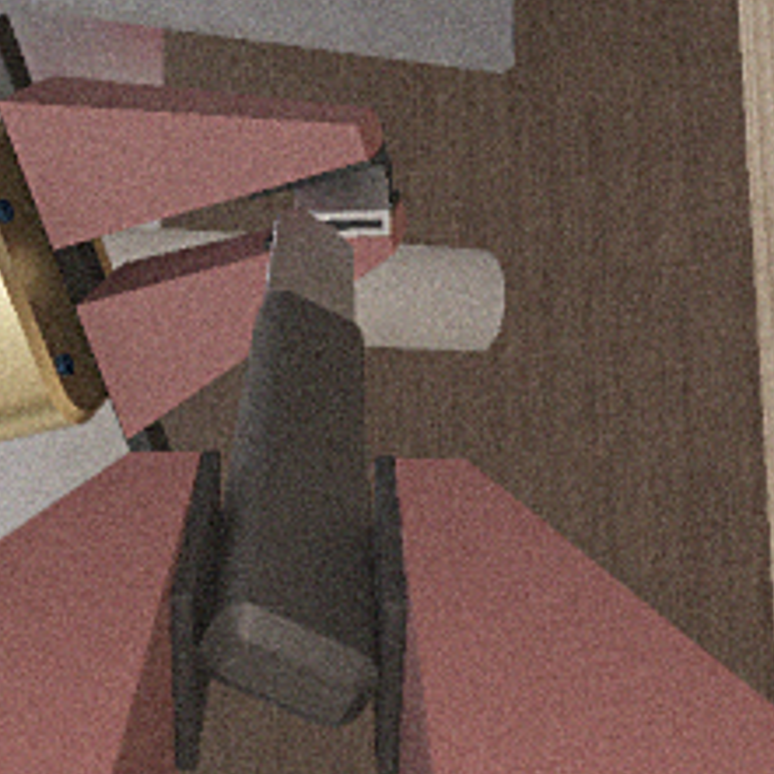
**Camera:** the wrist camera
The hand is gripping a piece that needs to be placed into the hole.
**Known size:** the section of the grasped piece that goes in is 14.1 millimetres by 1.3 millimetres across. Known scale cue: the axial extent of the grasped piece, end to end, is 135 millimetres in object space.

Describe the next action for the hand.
Roll the piece 29.4 degrees counterclockwise, as seen from its tail end. Shift the piece 5 mm right and 3 mm away from the camera. Then slide it straight in.
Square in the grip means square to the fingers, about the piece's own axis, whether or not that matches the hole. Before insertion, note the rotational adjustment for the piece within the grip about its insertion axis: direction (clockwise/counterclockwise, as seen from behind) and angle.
Counterclockwise, 26.4°
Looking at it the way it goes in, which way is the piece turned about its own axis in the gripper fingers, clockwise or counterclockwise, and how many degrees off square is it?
26.4° clockwise
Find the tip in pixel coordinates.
[315, 218]
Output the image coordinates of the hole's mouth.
[342, 224]
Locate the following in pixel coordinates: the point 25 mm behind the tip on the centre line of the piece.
[313, 262]
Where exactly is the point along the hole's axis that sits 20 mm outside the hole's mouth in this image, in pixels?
[342, 258]
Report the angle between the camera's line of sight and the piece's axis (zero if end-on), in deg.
15.9 degrees
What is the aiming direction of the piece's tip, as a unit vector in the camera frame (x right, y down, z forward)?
[0.04, -0.40, 0.91]
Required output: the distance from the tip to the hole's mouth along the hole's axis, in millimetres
8 mm
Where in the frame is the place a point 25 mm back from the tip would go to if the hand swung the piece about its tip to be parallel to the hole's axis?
[313, 262]
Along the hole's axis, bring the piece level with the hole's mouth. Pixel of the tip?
[316, 206]
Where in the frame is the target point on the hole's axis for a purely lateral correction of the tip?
[342, 238]
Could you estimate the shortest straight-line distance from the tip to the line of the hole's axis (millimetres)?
6 mm
